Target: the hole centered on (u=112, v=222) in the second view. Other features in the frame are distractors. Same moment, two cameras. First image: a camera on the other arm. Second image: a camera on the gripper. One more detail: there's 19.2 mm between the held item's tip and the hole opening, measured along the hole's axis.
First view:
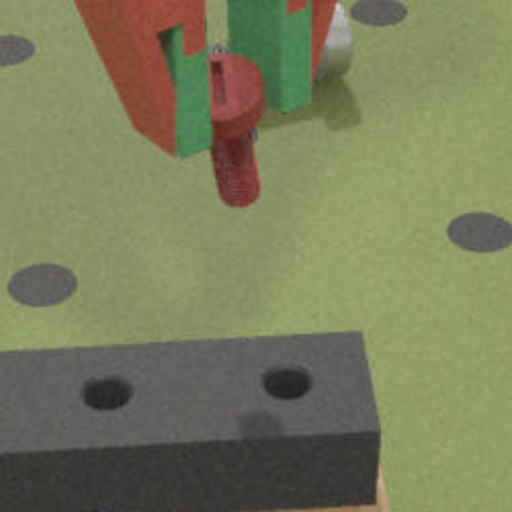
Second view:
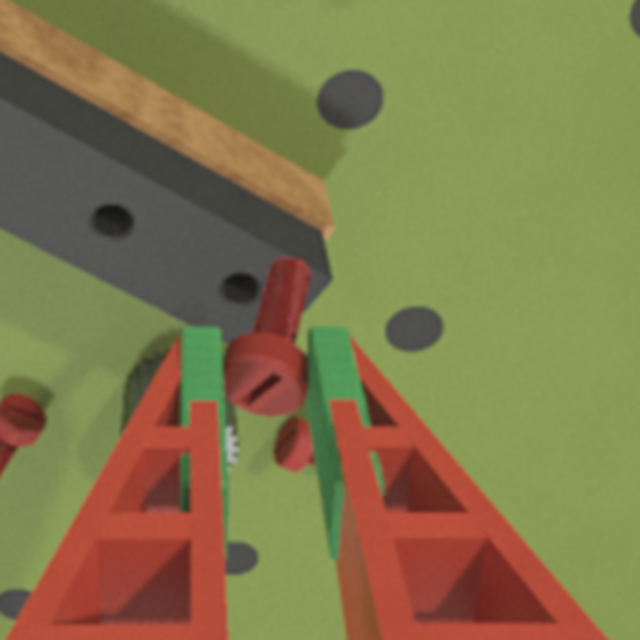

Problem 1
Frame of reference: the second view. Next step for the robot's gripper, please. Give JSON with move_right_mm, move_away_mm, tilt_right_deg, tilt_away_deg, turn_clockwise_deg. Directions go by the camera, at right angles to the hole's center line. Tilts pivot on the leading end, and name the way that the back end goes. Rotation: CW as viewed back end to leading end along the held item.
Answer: {"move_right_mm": -26.8, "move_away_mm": 3.9, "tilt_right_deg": 15, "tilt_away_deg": -8, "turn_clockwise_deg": 0}
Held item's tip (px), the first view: [240, 192]
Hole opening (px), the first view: [106, 392]
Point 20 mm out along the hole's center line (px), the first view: [96, 277]
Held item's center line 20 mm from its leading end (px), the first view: [220, 92]
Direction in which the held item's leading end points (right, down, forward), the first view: [0.13, 0.48, 0.87]
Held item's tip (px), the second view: [290, 271]
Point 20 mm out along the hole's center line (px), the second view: [102, 299]
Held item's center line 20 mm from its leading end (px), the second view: [263, 379]
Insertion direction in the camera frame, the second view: [0.01, -0.48, 0.88]
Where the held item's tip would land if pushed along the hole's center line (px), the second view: [279, 199]
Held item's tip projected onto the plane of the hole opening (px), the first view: [241, 301]

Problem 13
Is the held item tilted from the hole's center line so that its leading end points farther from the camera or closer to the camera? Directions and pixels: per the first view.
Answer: Farther
